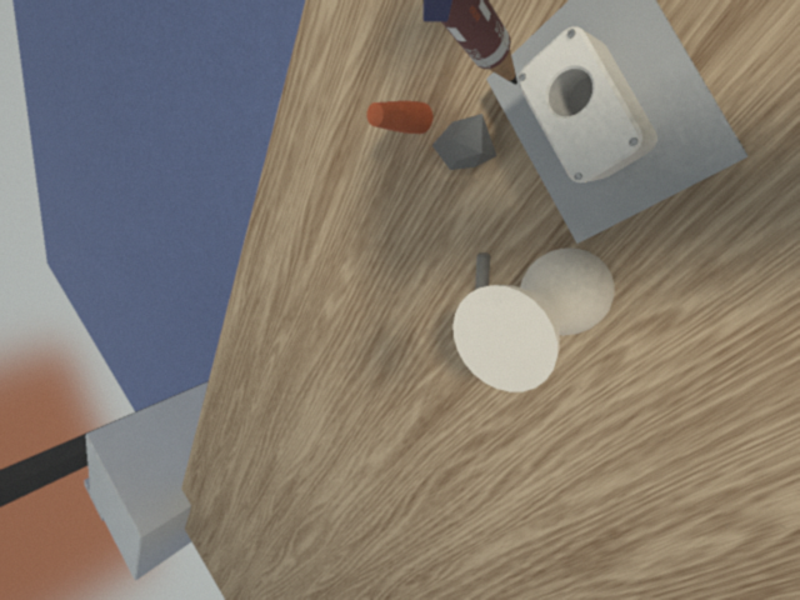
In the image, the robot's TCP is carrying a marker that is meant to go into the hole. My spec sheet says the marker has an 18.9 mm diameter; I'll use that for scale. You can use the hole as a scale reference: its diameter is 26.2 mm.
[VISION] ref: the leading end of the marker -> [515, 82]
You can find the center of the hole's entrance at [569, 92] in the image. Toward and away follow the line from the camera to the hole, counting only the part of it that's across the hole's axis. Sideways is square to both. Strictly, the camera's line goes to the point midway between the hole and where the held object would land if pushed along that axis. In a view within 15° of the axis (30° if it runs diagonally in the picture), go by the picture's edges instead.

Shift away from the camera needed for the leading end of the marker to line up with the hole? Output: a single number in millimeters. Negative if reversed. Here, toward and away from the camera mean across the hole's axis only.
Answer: -17.6

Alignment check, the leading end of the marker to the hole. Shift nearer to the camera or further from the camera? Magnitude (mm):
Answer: nearer, 17.6 mm

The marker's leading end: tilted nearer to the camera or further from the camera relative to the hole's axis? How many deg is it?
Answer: further, 1°

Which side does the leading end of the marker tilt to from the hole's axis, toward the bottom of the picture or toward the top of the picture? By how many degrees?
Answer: down, 17°

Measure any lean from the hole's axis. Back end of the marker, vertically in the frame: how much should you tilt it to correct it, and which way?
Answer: 17°, down

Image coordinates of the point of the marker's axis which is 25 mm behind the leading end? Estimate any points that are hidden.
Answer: [501, 62]

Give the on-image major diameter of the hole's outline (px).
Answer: 51 px

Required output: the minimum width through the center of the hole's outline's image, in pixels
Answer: 41 px

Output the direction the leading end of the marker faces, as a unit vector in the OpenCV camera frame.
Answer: [0.53, -0.03, 0.85]

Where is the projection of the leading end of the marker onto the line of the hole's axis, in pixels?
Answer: [545, 86]

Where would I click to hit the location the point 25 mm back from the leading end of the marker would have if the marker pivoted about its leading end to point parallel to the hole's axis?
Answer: [495, 77]

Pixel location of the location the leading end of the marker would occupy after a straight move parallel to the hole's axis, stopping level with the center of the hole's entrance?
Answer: [541, 89]
